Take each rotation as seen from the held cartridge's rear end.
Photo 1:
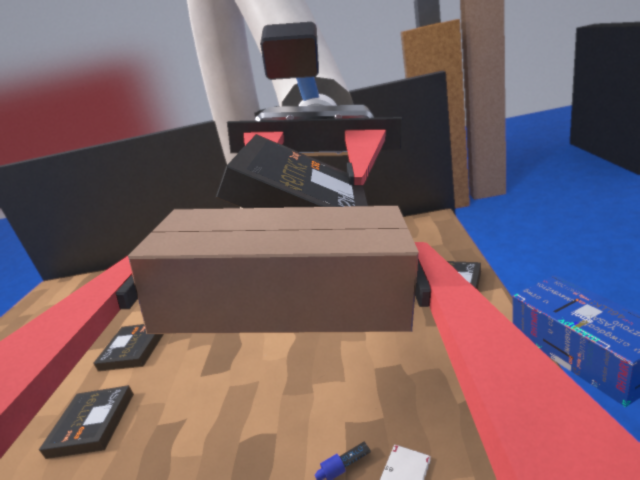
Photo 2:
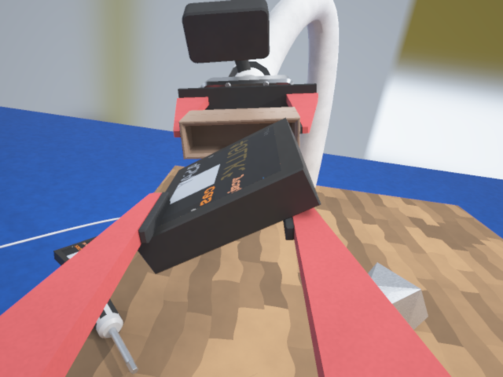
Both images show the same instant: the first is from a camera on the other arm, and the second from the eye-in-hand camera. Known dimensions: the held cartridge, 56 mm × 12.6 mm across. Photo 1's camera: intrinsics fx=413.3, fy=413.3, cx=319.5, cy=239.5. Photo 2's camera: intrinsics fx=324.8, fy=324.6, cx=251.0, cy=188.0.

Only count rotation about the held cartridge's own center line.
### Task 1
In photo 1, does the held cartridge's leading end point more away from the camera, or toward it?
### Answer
toward
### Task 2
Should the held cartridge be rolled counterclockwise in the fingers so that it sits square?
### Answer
no
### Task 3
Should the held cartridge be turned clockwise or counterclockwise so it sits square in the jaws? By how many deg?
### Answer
24.7 deg clockwise
